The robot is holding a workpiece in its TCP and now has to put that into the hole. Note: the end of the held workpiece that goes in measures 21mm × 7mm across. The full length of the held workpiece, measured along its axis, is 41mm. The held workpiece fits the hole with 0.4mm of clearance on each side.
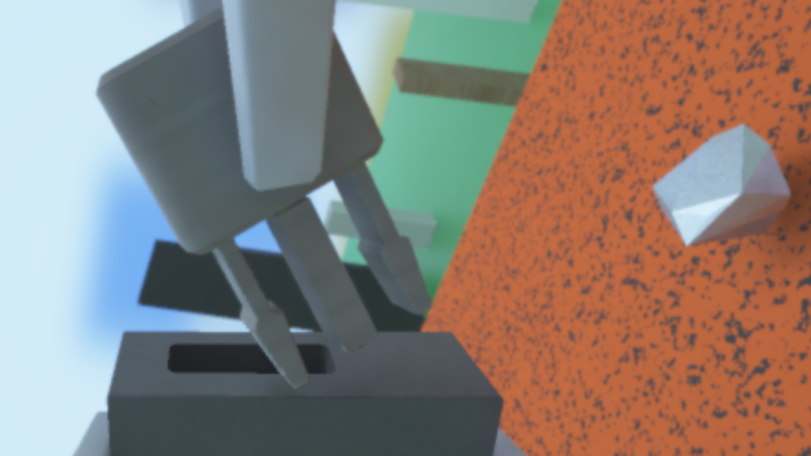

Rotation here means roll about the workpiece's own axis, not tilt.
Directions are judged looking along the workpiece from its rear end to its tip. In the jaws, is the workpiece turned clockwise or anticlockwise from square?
Anticlockwise

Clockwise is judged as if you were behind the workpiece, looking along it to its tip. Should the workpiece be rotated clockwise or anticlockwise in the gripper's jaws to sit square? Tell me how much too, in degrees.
Clockwise, 2°

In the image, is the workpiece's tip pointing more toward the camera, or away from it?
Away
